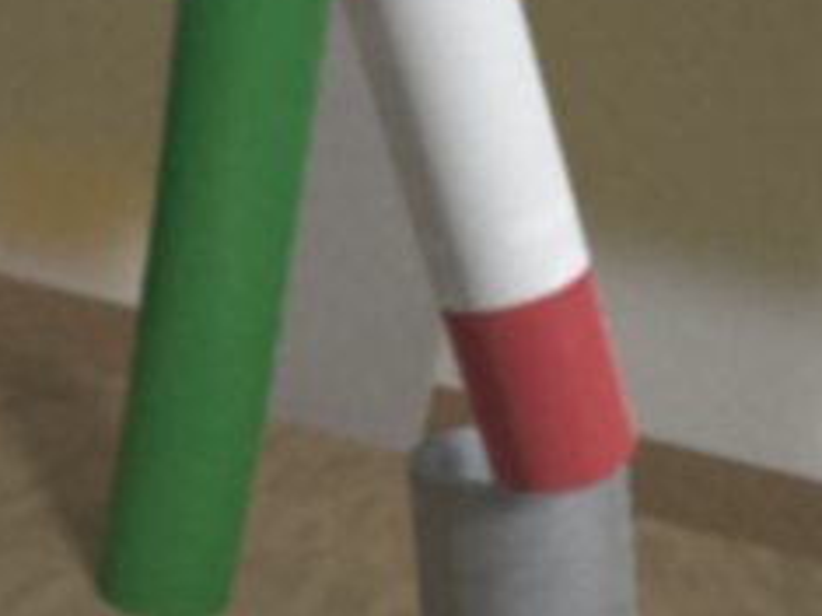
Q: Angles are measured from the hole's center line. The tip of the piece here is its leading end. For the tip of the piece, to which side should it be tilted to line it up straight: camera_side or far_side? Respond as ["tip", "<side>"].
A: ["tip", "camera_side"]
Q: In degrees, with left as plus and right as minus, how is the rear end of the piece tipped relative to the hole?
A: +11°
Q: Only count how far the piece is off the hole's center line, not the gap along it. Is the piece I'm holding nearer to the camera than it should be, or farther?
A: It's nearer than it should be.
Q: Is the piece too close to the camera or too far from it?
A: Too close
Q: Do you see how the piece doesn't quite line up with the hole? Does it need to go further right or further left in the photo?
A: It needs to go further left.
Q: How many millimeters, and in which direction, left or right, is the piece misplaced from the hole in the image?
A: 3.7 mm, right
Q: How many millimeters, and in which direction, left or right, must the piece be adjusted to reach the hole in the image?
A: 3.7 mm, left
